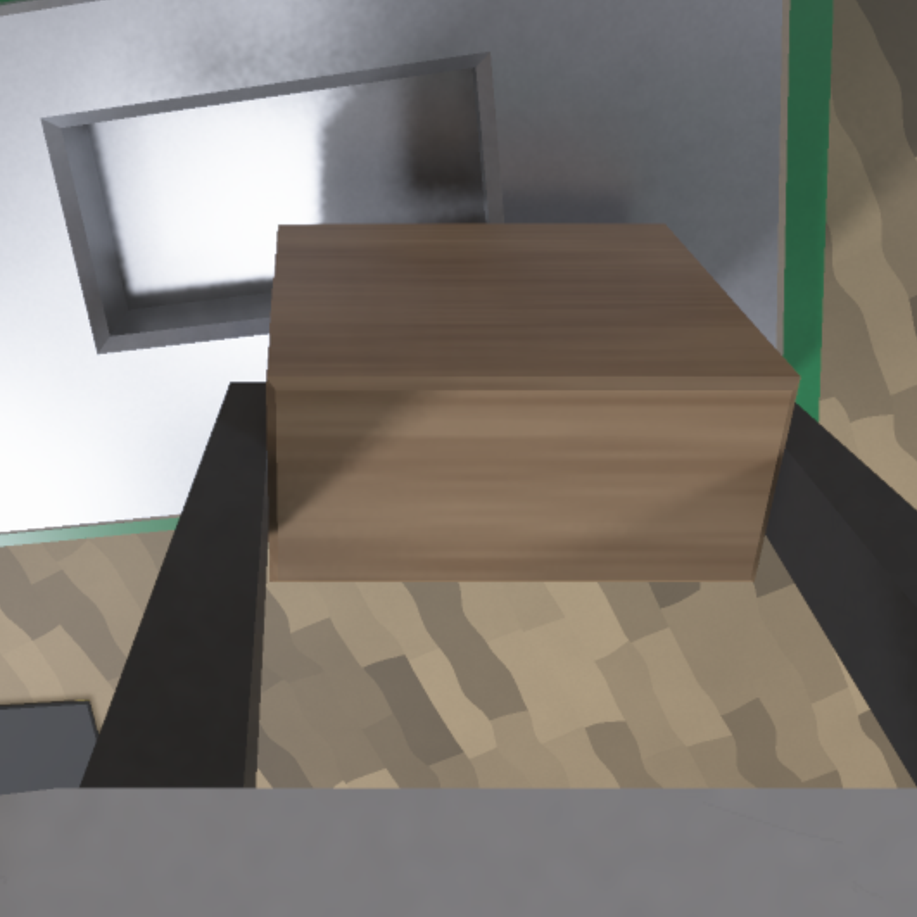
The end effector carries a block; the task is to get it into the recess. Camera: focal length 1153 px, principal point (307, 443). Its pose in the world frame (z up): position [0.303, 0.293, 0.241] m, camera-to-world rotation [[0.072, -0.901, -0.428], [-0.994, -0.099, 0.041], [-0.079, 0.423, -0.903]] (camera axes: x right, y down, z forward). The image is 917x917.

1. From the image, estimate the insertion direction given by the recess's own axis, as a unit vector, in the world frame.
[0.00, 0.00, -1.00]

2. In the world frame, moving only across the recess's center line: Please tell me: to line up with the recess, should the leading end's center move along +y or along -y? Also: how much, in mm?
+y, 26.8 mm

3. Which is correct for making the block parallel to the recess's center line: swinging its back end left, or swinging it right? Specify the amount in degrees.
Left, 5°

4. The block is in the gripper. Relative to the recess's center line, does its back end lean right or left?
Right

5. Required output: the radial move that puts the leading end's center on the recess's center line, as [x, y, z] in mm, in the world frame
[7.8, 26.8, 0.0]

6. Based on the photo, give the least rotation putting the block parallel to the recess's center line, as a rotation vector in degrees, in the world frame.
[-5, 3, 0]

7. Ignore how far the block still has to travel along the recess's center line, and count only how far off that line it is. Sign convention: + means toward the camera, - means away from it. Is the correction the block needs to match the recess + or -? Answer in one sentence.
The correction is +.

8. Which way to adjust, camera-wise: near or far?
Near.

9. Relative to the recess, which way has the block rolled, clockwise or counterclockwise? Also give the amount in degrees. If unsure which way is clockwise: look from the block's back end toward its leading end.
Clockwise, 9°

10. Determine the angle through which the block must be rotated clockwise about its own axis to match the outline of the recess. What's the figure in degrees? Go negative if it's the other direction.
-9

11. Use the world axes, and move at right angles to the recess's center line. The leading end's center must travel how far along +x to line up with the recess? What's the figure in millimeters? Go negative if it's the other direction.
7.8

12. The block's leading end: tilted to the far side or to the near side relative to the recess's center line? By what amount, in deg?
Near side, 3°

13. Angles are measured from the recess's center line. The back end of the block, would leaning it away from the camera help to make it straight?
No
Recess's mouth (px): (280, 213)
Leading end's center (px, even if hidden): (464, 305)
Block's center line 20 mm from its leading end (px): (484, 367)

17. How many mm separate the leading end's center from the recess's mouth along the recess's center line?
Hard to tell from nearly end-on: roughly 5 to 23 mm. A look from the side would help.
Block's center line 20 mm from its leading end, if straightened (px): (471, 357)
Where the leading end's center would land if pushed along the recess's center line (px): (461, 283)
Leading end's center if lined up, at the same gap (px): (272, 231)
